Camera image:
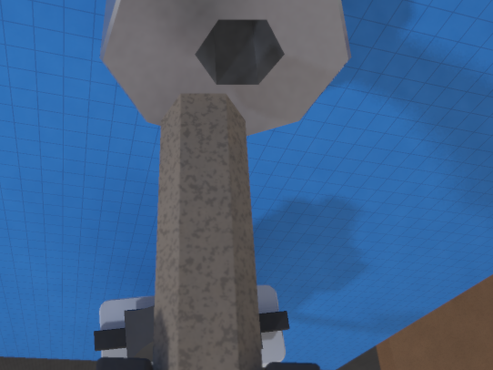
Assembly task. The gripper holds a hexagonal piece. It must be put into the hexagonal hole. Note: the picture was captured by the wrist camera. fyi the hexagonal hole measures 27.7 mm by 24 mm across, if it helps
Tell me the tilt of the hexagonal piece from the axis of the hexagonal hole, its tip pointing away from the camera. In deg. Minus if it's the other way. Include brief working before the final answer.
Tip at (203, 118)
50 mm back along its center line: (206, 279)
If it were straight, that would be at (208, 277)
The difference has a component of 2.1 px away from the camera
At about 1.89 px/mm, that's 2.1 / 1.89 = 1.1 mm
Its rear end leans asin(1.1 / 50) = 1° that way, so its tip points towards the camera
Answer: -1
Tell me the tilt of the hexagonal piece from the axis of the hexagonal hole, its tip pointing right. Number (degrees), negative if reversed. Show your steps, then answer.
Tip at (203, 118)
50 mm back along its center line: (206, 279)
If it were straight, that would be at (208, 277)
The difference has a component of 2.3 px left
At about 4.26 px/mm, that's 2.3 / 4.26 = 0.5 mm
Its rear end leans asin(0.5 / 50) = 1° that way, so its tip points right
Answer: 1
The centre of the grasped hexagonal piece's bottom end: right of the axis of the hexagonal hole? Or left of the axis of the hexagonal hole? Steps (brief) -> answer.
Tip at (203, 118), hexagonal hole at (239, 54)
Gap along the axis ≈ 25.0 mm
Pushed straight in, it lands at (201, 57)
Its miss has a component of 38.7 px left
Scale that way ≈ 3.25 px/mm
Offset = 38.7 / 3.25 = 11.9 mm
Answer: Left
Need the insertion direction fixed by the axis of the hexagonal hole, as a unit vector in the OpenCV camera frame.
[-0.04, -0.87, 0.49]
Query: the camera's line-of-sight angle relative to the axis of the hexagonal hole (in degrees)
40 degrees
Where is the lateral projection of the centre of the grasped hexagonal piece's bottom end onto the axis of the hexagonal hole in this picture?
(245, 114)
